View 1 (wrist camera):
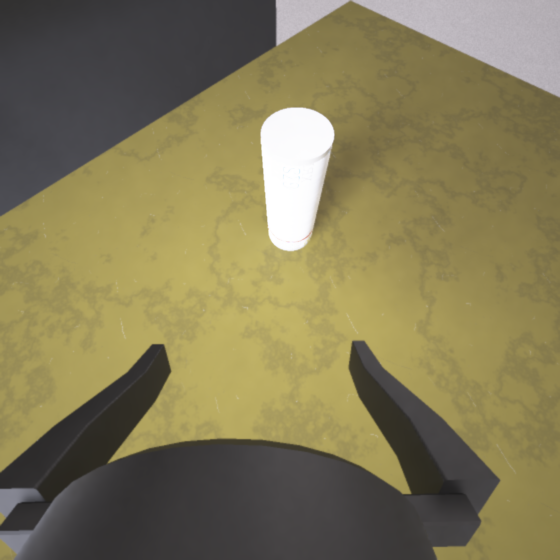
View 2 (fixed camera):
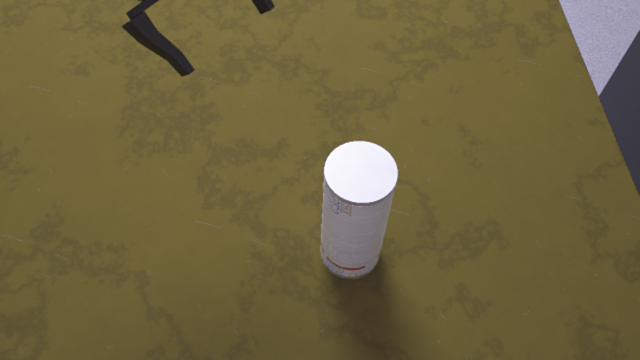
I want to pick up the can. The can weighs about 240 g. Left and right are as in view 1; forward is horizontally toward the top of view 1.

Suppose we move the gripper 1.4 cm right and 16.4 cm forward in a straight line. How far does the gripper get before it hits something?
All the way
